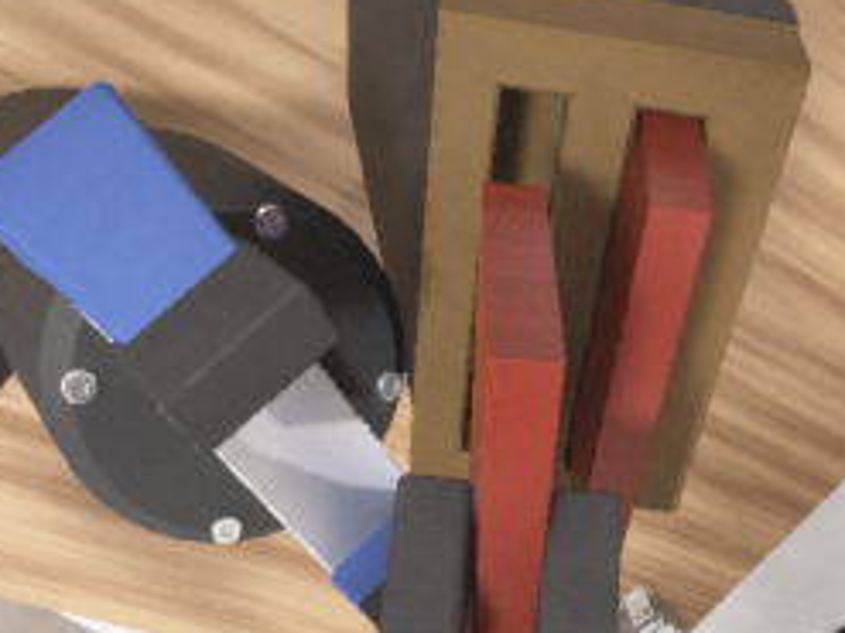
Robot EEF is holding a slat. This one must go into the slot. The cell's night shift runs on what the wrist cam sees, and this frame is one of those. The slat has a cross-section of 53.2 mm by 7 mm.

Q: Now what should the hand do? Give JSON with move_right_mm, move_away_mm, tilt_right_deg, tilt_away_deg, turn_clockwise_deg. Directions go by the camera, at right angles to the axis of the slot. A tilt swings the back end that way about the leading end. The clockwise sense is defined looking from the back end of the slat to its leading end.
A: {"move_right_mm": 0.1, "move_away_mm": -3.3, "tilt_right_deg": -4, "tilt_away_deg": 2, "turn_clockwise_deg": 3}
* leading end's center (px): (499, 388)
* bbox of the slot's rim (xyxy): [460, 88, 570, 461]
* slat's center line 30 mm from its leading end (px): (506, 540)
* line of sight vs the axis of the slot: 30°
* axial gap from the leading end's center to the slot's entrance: 15.9 mm
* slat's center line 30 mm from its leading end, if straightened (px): (485, 545)
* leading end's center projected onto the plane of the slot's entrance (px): (505, 321)
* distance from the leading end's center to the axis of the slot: 3.3 mm
